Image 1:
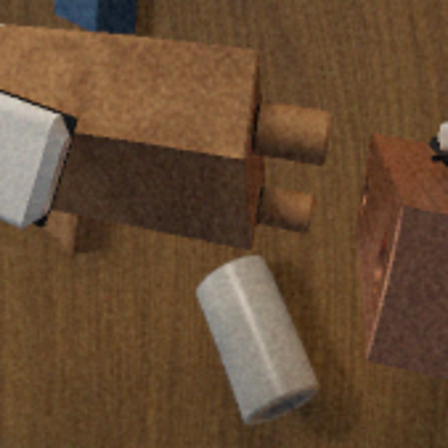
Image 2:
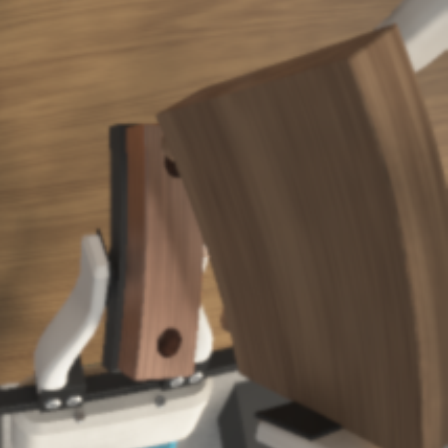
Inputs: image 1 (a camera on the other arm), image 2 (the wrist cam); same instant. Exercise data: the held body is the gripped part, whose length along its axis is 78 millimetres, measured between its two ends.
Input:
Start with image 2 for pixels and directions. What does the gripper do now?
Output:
Twist the gripped part 25° clockwise, as seen from its rear end. Shift the gripped part 6.4 mm toward the bottom of the picture and 2.6 mm nearer to the camera. Then guide it straight in.
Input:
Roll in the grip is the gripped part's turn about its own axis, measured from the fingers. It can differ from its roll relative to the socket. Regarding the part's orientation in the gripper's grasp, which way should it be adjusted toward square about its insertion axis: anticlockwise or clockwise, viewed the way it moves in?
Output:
Clockwise
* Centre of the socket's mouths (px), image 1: (372, 221)
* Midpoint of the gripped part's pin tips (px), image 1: (319, 183)
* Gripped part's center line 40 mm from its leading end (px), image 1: (106, 146)
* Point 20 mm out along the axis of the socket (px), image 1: (260, 199)
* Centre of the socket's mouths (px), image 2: (175, 253)
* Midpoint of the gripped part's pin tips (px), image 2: (205, 232)
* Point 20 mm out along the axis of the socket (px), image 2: (213, 260)
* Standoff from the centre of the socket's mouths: 10.2 mm
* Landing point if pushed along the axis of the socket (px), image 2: (186, 230)
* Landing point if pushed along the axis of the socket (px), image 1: (373, 193)
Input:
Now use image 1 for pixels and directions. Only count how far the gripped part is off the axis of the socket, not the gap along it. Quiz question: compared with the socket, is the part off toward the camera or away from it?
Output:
Away from it
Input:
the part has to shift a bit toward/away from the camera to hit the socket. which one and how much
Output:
toward, 5.2 mm
